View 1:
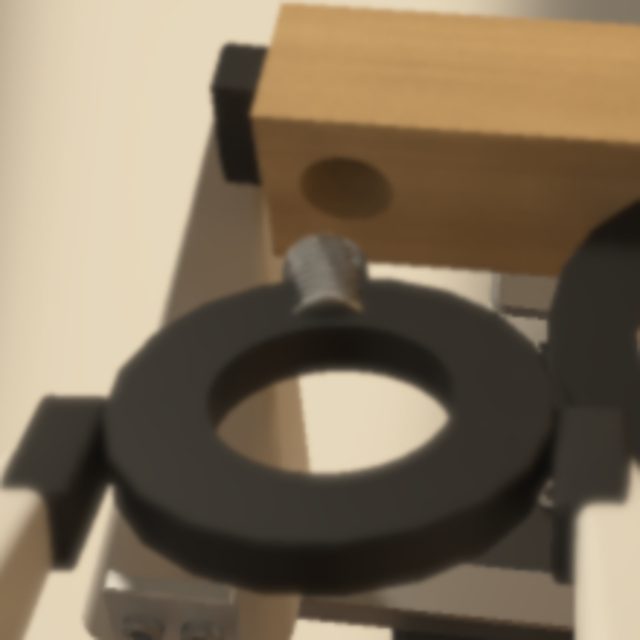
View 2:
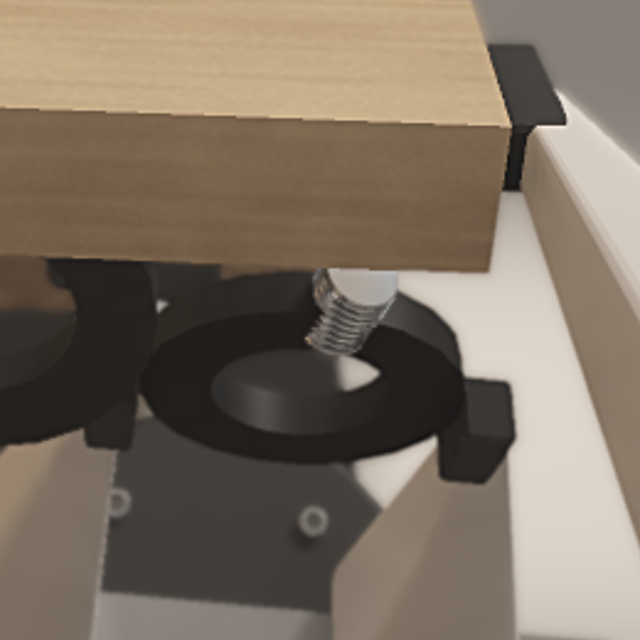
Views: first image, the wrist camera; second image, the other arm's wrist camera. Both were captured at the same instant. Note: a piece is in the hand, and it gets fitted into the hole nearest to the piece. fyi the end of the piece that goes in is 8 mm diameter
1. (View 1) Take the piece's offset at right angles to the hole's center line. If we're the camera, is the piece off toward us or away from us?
toward us
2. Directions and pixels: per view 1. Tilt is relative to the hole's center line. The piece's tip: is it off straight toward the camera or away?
Away, by 21°.
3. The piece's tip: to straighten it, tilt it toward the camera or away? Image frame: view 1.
Toward, by 21°.
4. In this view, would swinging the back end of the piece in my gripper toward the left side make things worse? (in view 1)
No
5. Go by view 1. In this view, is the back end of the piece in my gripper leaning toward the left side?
No
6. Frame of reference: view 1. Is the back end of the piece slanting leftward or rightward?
It slants rightward.
